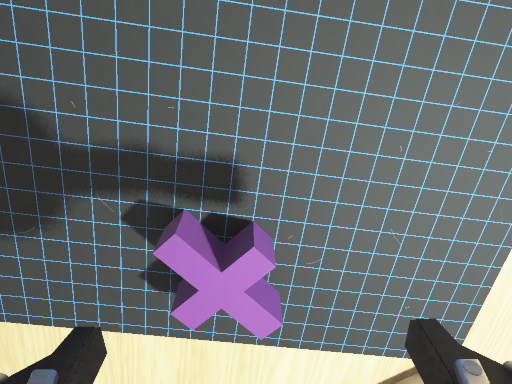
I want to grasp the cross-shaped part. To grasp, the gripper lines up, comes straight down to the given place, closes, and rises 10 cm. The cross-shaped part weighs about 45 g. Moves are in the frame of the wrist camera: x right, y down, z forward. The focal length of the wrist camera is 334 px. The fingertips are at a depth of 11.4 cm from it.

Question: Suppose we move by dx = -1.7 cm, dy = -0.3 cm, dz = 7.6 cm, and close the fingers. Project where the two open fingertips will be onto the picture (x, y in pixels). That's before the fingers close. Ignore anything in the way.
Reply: [135, 275] and [316, 271]

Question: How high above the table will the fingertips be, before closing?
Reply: 0.6 cm

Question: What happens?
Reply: It's held firmly, and lifts cleanly.
